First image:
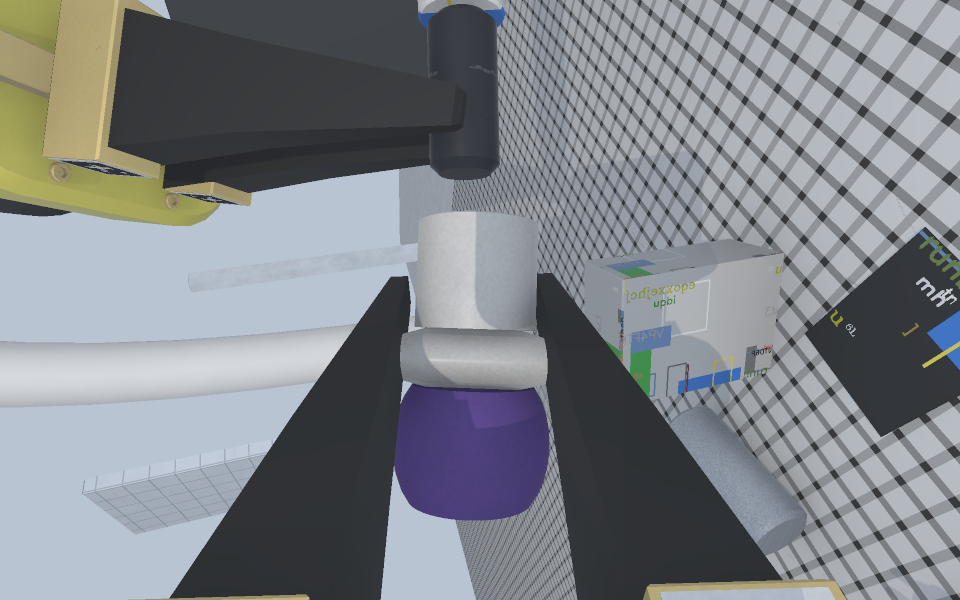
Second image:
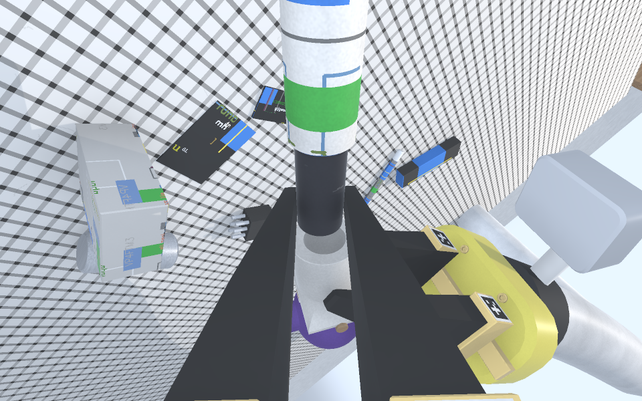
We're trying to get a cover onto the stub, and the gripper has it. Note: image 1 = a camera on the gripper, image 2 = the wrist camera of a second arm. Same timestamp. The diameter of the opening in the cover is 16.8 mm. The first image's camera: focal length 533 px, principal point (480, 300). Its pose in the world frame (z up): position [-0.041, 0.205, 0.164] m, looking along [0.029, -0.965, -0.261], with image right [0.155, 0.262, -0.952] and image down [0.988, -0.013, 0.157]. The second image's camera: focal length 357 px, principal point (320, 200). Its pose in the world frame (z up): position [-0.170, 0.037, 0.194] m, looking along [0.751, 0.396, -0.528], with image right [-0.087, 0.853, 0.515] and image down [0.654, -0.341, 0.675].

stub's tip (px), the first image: (465, 174)
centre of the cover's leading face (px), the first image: (478, 223)
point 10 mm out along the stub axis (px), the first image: (466, 217)
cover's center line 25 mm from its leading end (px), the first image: (474, 334)
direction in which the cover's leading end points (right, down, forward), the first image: [0.03, -1.00, 0.06]
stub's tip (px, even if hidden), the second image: (319, 223)
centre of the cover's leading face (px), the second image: (324, 238)
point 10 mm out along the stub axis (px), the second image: (319, 241)
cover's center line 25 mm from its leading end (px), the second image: (327, 278)
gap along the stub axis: 12 mm
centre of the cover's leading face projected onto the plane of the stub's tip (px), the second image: (325, 216)
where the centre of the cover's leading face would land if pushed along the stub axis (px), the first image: (477, 170)

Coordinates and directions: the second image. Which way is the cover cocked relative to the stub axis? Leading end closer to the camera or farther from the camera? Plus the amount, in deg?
2 degrees farther

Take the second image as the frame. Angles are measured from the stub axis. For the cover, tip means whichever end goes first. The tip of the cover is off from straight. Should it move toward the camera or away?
toward

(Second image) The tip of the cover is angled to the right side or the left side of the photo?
It is angled to the left side.

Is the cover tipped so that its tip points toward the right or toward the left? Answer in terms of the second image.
Its tip points toward the left.

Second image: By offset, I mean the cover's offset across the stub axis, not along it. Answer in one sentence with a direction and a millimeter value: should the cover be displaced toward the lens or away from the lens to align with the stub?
It should be displaced 4 mm toward the lens.

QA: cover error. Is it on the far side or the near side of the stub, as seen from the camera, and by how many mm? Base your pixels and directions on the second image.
Far side, 4 mm

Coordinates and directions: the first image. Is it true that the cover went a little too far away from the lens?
No

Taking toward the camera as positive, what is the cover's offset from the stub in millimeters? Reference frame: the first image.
3 mm
